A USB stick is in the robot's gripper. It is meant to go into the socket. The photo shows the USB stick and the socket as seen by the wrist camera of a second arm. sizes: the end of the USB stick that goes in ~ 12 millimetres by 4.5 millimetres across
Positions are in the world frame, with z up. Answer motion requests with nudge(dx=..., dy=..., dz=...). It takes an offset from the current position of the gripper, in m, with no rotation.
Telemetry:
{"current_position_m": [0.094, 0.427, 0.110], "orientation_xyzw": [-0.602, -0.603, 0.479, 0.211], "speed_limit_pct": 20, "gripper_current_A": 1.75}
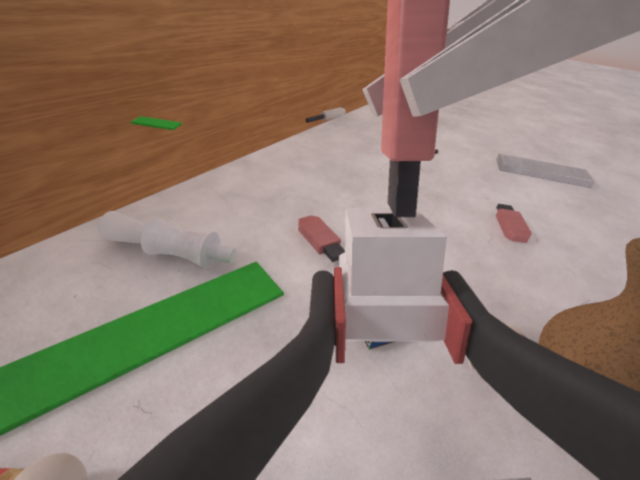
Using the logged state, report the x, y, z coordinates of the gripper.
[0.094, 0.427, 0.110]
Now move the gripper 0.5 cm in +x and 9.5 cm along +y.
nudge(dx=0.005, dy=0.095, dz=0.000)
